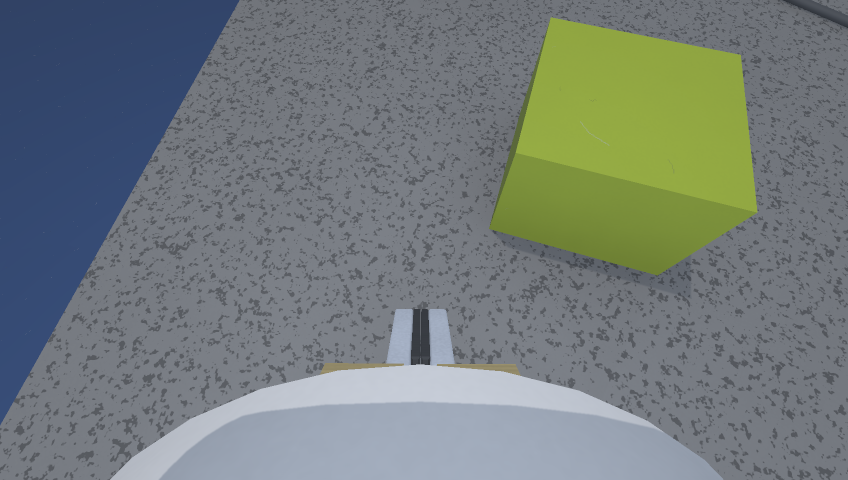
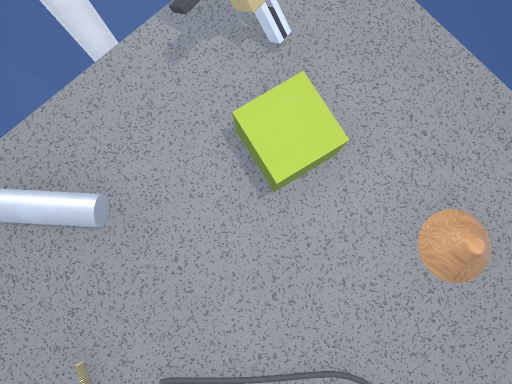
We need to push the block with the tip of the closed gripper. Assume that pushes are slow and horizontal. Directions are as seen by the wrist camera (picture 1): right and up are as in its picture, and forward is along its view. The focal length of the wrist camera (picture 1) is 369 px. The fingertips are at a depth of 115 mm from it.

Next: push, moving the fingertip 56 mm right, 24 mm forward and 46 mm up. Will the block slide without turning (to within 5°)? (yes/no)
yes
